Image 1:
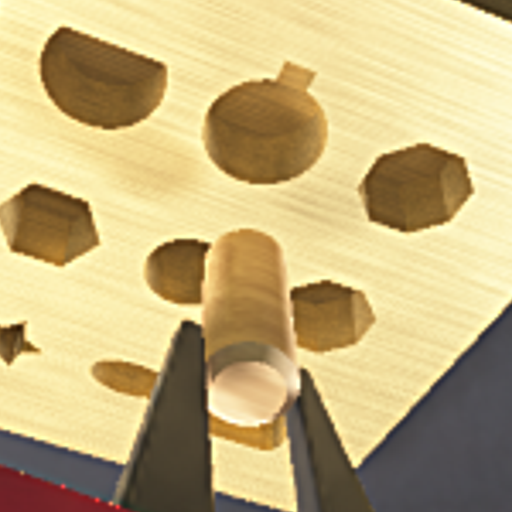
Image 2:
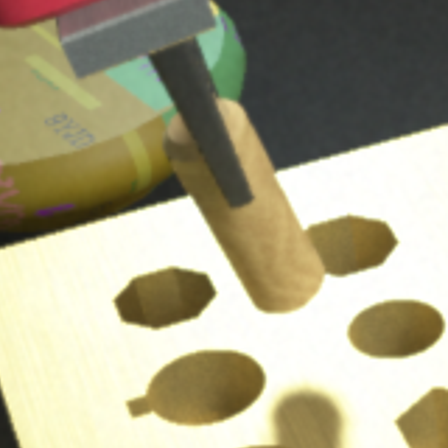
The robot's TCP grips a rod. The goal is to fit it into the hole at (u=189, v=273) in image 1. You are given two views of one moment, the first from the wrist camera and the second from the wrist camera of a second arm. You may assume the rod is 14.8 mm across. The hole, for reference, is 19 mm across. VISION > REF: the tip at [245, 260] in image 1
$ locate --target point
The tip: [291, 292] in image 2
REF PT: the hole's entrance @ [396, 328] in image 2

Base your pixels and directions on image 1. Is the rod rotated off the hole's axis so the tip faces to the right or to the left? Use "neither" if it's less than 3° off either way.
neither

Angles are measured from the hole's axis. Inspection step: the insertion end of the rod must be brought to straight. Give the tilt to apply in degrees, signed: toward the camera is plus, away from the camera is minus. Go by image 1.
15°

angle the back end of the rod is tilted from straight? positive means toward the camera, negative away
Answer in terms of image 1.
+15°

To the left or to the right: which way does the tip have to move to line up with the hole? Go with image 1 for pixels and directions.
Left

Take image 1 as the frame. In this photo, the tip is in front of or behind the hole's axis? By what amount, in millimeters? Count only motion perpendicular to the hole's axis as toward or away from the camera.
14.6 mm in front

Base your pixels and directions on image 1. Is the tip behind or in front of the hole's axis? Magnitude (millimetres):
14.6 mm in front
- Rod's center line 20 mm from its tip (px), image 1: [246, 316]
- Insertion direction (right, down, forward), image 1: [0.09, -0.68, 0.73]
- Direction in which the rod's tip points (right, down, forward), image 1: [0.06, -0.47, 0.88]
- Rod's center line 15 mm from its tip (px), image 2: [260, 234]
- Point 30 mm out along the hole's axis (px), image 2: [376, 192]
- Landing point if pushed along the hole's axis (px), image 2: [300, 339]
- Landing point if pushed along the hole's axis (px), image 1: [246, 222]
